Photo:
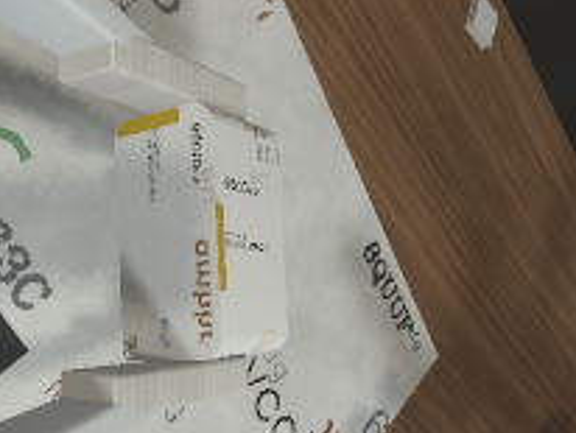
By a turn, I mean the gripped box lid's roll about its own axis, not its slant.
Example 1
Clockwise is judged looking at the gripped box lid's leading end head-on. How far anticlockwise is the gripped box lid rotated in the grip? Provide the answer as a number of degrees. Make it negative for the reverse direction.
-3

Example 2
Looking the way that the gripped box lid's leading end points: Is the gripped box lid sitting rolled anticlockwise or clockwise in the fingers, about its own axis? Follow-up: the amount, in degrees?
Anticlockwise, 3°
